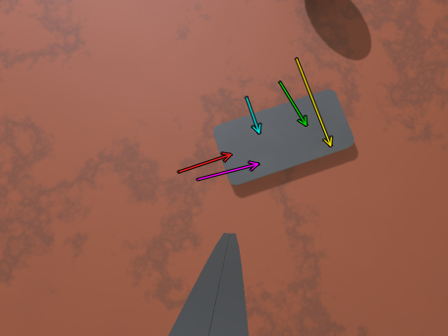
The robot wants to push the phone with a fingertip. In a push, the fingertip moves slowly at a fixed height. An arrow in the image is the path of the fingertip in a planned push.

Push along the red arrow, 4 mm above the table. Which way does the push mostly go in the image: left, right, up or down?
right

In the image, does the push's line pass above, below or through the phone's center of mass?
Through it

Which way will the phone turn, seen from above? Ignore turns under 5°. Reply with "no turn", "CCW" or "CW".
no turn
